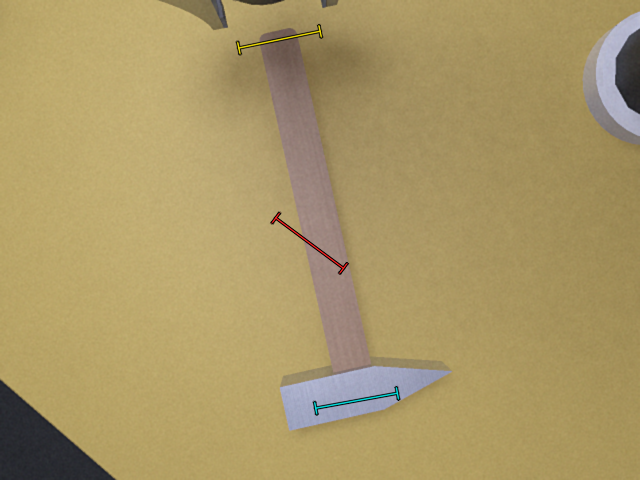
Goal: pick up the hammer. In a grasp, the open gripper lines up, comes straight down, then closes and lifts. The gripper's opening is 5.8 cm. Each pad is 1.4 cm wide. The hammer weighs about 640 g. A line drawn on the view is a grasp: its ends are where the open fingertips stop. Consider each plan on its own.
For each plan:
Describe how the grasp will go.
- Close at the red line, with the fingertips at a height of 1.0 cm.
A finger hits the hammer on the way in.
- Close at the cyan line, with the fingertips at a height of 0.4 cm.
A finger hits the hammer on the way in.
